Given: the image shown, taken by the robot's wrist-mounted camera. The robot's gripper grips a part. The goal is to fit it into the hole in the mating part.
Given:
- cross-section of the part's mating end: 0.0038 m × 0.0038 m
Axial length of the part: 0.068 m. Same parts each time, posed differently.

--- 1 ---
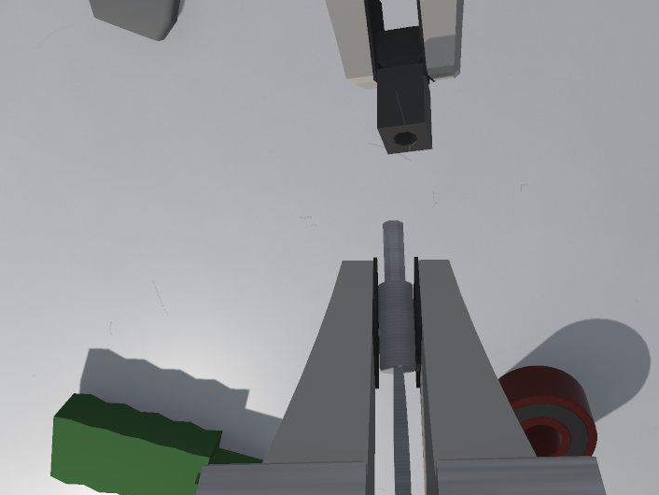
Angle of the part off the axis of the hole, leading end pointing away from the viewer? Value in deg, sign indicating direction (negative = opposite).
-2

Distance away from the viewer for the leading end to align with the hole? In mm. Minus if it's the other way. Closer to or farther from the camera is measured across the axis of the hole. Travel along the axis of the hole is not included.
-0.6

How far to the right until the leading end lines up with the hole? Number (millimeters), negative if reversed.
2.7

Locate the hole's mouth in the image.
[405, 139]

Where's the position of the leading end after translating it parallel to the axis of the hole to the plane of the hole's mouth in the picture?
[391, 140]

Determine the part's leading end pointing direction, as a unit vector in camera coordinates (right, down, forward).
[-0.04, -0.96, 0.26]

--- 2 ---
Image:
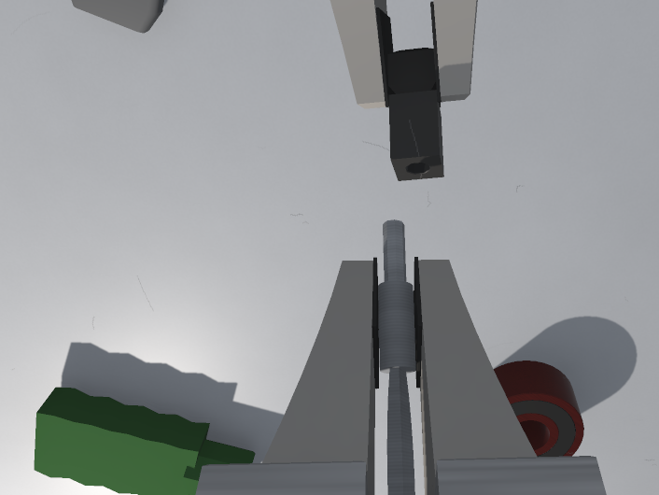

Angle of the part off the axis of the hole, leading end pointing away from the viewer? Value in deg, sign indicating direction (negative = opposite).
1

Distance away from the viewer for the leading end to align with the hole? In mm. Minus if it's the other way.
-0.4

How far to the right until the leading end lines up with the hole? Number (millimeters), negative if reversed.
5.0

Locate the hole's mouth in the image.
[418, 168]

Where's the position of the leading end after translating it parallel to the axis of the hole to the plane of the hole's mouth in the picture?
[392, 170]

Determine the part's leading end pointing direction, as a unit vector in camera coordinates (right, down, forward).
[-0.04, -0.97, 0.25]

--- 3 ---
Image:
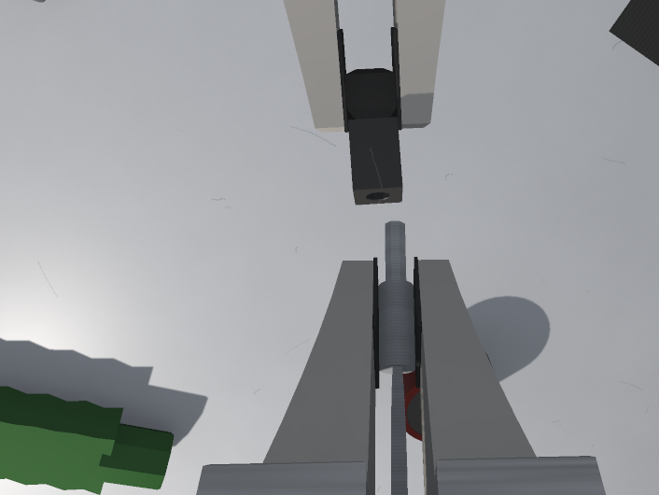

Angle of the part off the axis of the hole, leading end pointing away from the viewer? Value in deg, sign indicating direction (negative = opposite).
11

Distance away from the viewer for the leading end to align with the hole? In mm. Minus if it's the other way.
0.1

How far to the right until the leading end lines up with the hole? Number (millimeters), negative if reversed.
-2.7

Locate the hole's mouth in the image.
[378, 196]

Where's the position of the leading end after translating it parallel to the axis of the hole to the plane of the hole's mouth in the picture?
[392, 195]

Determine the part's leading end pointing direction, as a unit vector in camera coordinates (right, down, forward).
[-0.03, -0.96, 0.29]

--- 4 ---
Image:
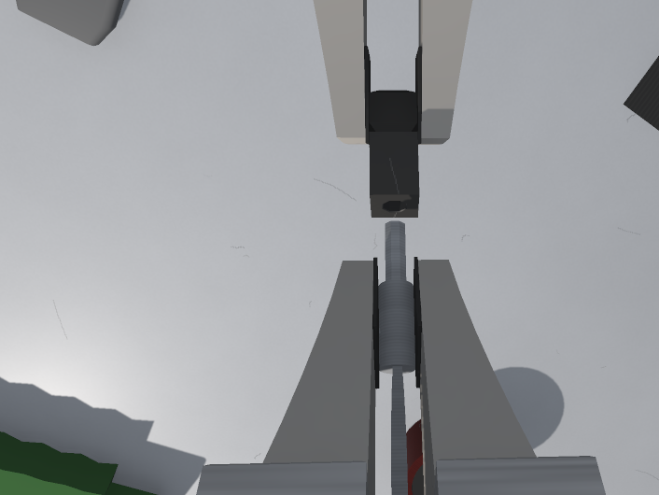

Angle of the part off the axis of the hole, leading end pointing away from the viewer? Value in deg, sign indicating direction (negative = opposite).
0

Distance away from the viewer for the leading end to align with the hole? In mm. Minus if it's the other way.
0.0

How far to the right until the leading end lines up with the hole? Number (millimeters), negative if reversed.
0.0

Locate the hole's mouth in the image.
[394, 206]

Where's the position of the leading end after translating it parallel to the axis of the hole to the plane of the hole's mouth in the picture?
[394, 206]

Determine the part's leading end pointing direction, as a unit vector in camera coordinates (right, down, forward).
[-0.03, -0.96, 0.29]

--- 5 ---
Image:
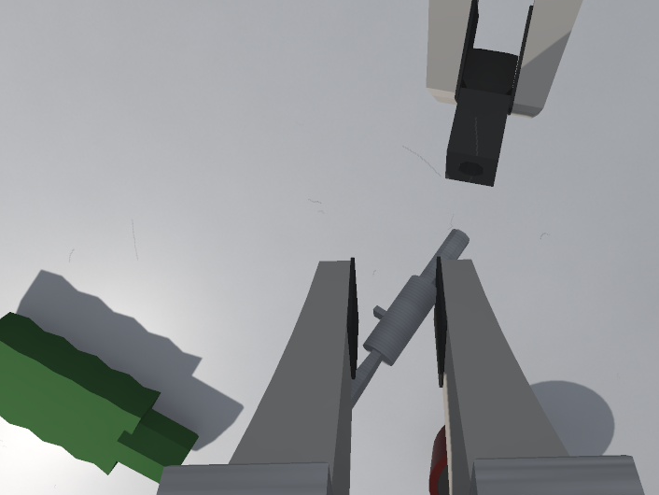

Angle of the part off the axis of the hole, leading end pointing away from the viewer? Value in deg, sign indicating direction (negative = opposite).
0

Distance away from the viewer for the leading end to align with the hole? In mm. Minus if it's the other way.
-8.3

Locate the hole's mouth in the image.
[470, 169]

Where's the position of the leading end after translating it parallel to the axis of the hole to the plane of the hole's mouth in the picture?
[469, 193]

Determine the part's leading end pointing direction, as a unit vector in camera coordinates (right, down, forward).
[0.55, -0.80, 0.26]
